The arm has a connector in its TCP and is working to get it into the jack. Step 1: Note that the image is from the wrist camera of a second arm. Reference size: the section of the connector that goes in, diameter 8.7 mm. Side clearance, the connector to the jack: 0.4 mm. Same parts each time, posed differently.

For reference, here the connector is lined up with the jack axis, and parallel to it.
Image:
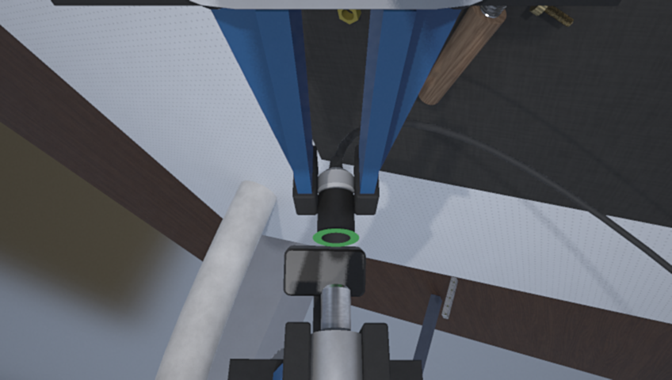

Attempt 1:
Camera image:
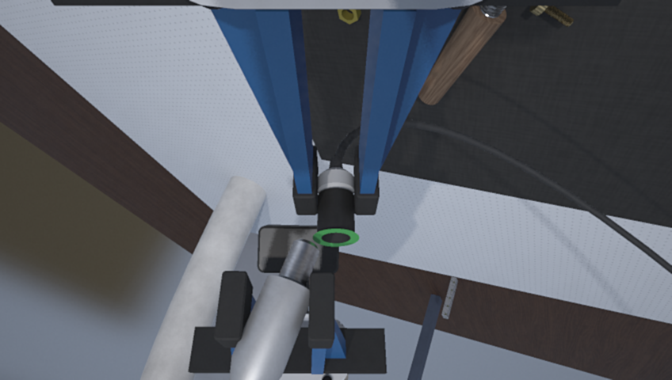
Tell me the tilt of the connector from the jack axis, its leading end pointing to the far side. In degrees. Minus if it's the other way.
-2
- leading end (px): [307, 243]
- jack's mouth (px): [336, 238]
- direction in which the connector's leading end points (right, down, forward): [0.34, -0.83, 0.43]

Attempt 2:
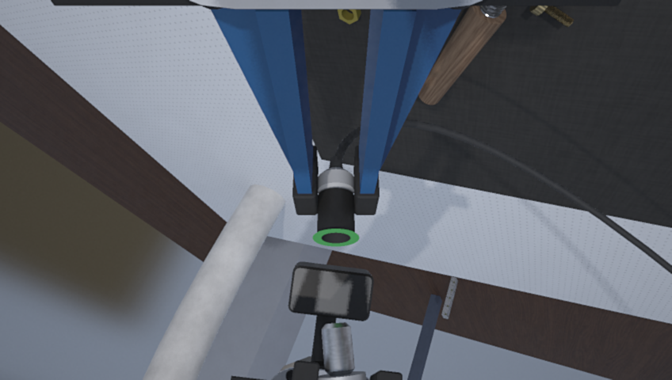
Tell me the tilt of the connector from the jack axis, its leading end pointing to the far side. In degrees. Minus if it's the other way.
-10
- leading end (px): [335, 323]
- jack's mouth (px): [336, 238]
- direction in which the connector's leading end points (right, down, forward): [-0.09, -0.94, 0.32]

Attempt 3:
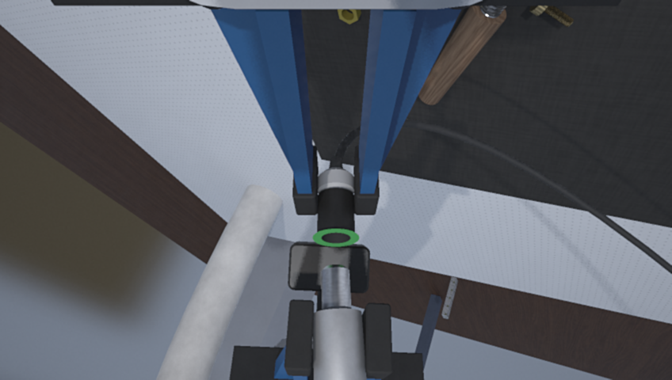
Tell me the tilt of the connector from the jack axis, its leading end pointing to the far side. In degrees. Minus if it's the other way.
-2
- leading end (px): [334, 267]
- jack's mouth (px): [336, 238]
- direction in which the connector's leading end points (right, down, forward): [-0.05, -0.89, 0.45]

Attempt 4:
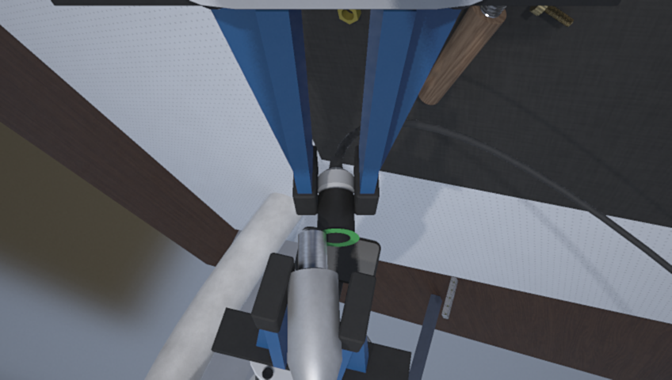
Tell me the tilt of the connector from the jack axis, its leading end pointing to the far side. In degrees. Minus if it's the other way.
0
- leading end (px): [311, 231]
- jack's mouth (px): [336, 238]
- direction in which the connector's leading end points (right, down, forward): [-0.05, -0.88, 0.47]

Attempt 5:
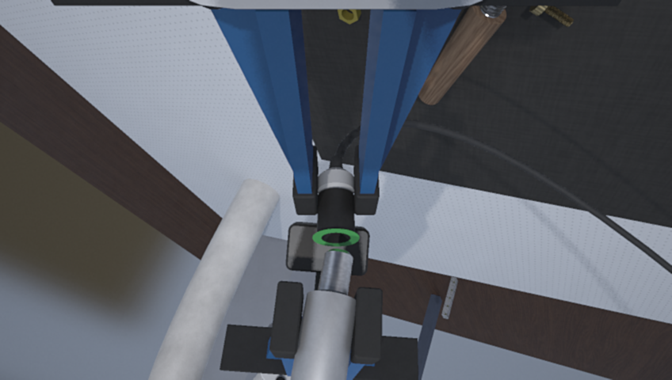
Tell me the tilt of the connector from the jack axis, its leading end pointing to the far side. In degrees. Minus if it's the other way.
-1
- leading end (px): [339, 252]
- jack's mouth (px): [336, 238]
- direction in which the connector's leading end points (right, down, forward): [0.16, -0.87, 0.46]
